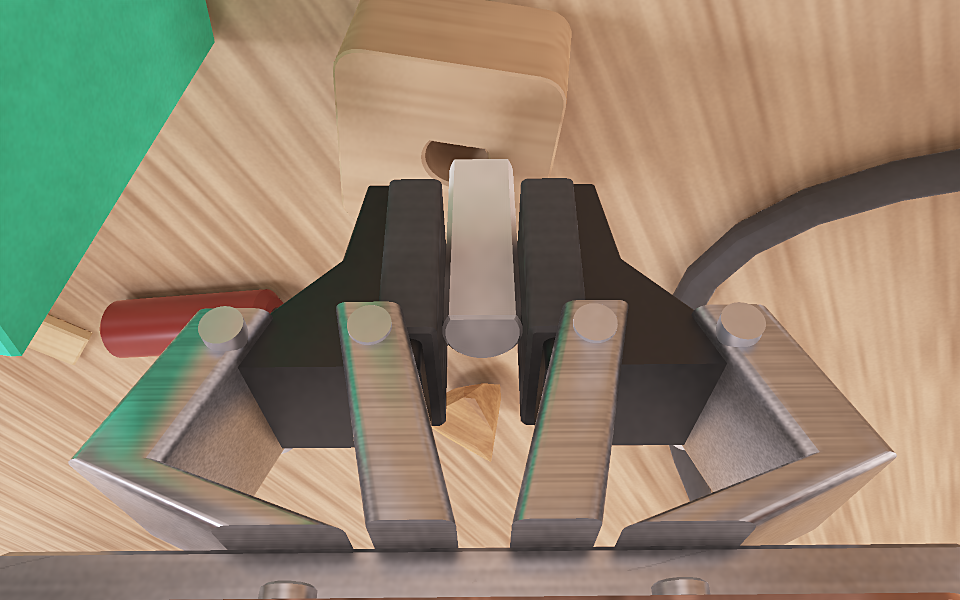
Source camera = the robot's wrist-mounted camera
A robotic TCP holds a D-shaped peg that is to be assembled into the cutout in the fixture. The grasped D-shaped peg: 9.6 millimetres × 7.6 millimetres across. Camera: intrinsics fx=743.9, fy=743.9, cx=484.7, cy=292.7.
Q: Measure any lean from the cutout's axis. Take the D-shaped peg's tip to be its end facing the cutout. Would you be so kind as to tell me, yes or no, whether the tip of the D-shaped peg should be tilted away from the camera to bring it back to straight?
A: No
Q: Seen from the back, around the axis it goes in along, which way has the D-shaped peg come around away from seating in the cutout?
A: Counterclockwise
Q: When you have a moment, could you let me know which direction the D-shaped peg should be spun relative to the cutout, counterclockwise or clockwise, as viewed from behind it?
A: Clockwise
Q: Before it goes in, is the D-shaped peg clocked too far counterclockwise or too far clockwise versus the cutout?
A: counterclockwise
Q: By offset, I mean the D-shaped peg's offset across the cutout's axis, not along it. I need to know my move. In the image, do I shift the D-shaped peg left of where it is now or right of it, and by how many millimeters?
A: Left of it, 4.0 mm
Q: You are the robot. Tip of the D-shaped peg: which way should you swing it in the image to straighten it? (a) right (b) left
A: a
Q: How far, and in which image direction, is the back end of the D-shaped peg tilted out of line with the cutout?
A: 6° to the right
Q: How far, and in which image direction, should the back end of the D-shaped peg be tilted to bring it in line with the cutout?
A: 6° to the left
